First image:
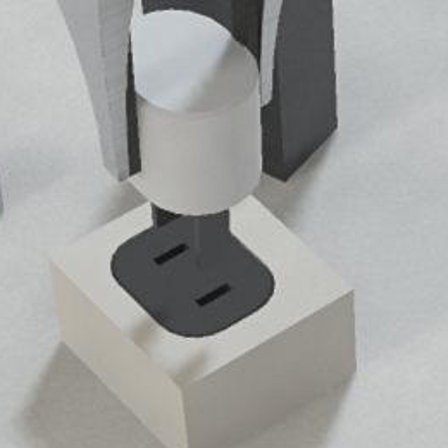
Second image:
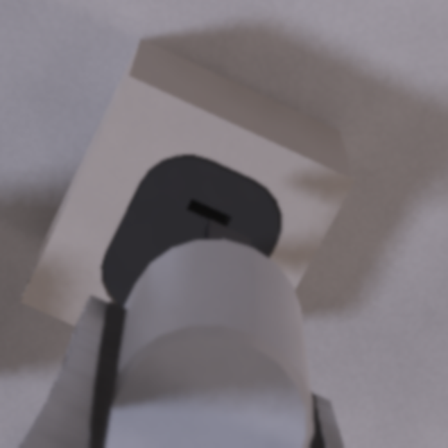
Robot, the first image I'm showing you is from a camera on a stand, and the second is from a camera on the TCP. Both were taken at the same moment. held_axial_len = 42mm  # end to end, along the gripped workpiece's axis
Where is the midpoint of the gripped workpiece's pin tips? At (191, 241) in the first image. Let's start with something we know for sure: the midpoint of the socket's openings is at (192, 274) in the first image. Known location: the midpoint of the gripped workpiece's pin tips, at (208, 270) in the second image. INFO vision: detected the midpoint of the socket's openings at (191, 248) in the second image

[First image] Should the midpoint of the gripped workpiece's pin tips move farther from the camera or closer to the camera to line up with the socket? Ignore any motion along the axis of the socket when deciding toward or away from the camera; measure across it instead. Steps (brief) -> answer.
The first image: tip at (191, 241), socket at (192, 274)
The second image: tip at (208, 270), socket at (191, 248)
Let g be the gap along the axis, d the offset away from the first image's camera, and s the offset to the right in the first image
s ≈ 0.5 mm
In the first image it looks 5.6 mm out along the axis: 0.69 g + 0.73 d = 5.6
In the second image it looks 2.6 mm across the axis (right is positive): -0.8 d - 0.6 s = 2.6
Solving: g = 12.0 mm, d = -3.6 mm
Answer: farther
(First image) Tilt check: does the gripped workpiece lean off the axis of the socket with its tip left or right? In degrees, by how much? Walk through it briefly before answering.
Tip at (191, 241)
30 mm back along its center line: (184, 113)
If it were straight, that would be at (178, 112)
The difference has a component of 5.5 px right
At about 6.2 px/mm, that's 5.5 / 6.2 = 0.9 mm
Its tail end leans asin(0.9 / 30) = 2° that way, so its tip points left
Answer: left, 2°
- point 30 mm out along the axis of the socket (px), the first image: (179, 150)
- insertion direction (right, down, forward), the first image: [-0.02, 0.64, 0.76]
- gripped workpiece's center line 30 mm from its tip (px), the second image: (201, 386)
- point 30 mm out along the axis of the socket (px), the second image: (182, 354)
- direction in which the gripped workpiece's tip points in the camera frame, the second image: [0.03, -0.20, 0.98]
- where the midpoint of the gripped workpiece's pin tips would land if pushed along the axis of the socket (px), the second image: (209, 233)
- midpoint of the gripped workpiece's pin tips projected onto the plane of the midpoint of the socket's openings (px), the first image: (196, 289)
